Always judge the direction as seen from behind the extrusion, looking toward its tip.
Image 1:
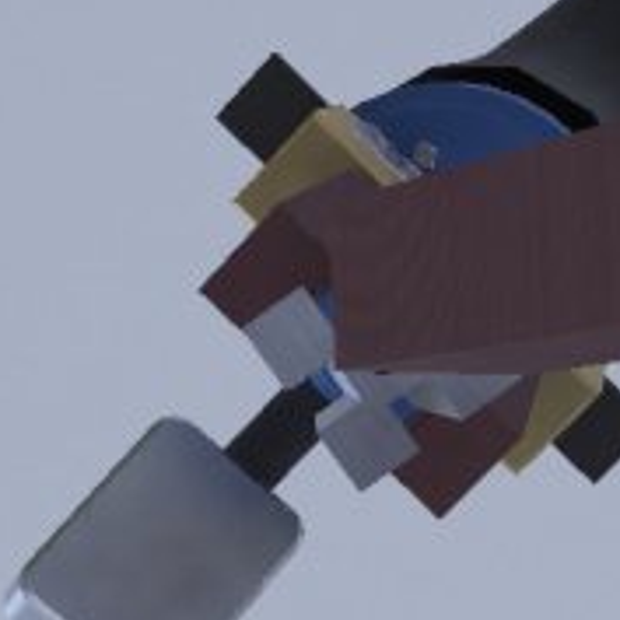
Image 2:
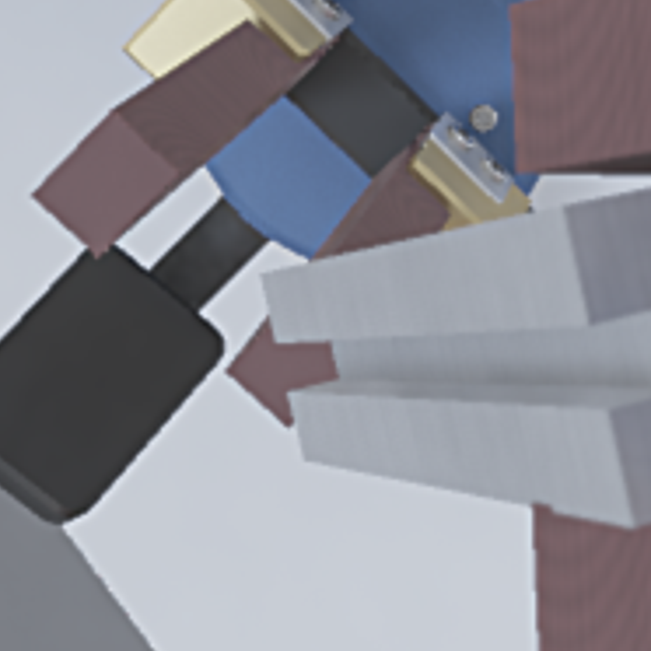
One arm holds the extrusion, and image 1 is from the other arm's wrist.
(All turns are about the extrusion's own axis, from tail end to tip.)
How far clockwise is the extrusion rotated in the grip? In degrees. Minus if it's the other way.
-11
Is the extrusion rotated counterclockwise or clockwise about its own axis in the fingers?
Counterclockwise
